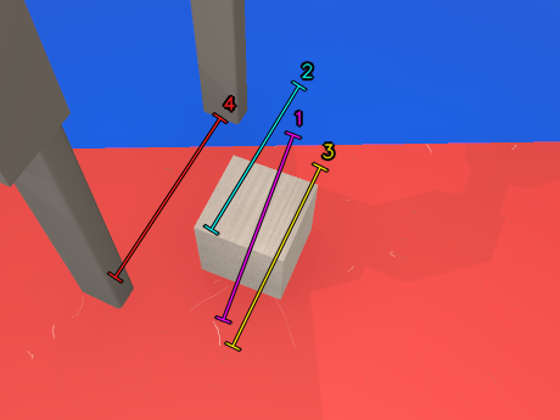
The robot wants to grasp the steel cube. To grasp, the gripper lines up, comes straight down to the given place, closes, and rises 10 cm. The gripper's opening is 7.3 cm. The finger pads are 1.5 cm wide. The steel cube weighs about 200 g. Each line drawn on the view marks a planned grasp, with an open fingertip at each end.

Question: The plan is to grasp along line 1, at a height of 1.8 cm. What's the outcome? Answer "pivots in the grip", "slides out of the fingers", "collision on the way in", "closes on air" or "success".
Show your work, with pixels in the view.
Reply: Open fingertips: (223, 319) and (293, 135)
Way in: clear.
The fingers overlap it by 1.1 cm from their tips.
Width at the pads: 2.9 cm
Once gripped, the pads press on it head-on.
Weight: about 200 g
Center of mass: (257, 228), 0.1 cm horizontally from the middle of where it's gripped
The pads can hold that.
Answer: success
